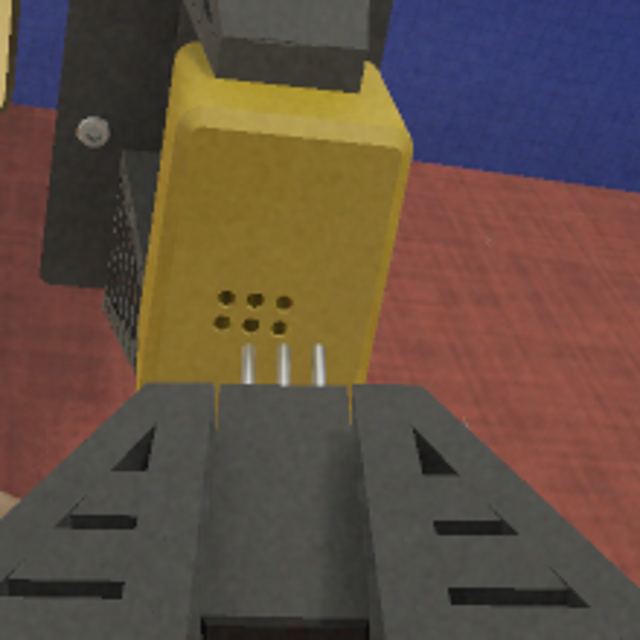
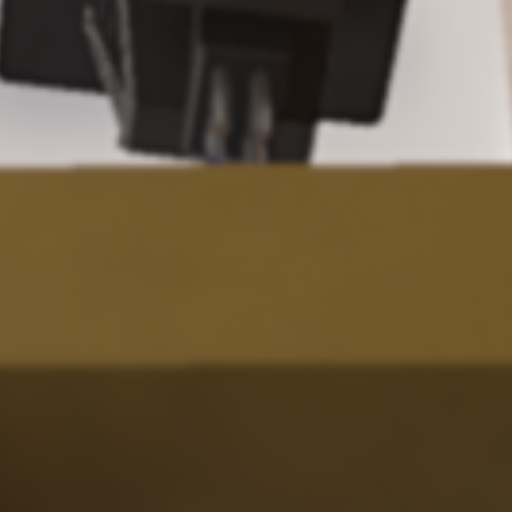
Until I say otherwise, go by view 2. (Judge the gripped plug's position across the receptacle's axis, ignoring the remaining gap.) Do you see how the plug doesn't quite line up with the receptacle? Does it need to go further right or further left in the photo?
It needs to go further right.
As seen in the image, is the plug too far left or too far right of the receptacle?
Too far left
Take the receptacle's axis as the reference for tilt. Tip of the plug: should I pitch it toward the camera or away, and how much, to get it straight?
Toward, 6°
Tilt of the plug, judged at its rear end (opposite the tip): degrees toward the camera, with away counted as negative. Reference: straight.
6°
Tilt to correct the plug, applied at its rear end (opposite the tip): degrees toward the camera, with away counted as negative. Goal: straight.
-6°
